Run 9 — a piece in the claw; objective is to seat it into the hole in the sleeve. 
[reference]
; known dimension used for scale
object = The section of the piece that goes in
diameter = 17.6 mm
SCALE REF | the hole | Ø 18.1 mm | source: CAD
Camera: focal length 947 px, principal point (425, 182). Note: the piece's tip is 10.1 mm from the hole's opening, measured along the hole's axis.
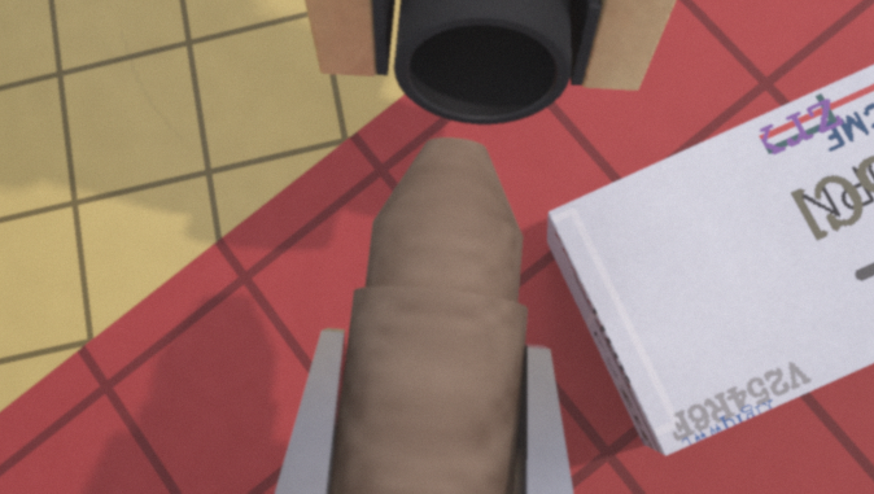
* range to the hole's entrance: 11.8 cm
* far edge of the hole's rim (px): (479, 118)
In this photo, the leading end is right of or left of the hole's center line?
left
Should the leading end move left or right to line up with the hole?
right
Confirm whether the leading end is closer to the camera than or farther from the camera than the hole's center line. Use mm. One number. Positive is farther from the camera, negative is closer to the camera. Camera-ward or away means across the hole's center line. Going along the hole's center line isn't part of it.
1.0
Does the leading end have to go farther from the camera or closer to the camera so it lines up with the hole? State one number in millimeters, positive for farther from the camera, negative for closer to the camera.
-1.0
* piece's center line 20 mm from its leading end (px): (439, 314)
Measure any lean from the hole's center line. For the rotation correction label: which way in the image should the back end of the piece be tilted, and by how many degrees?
Right, 2.9°
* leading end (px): (455, 146)
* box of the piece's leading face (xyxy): [425, 137, 486, 155]
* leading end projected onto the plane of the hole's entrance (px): (459, 79)
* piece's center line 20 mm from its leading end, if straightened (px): (448, 300)
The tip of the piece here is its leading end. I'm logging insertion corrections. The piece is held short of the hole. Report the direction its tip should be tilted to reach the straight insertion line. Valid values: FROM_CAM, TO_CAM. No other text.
FROM_CAM
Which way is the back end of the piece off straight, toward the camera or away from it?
Away from the camera, by 17.5°.
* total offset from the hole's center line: 2.9 mm
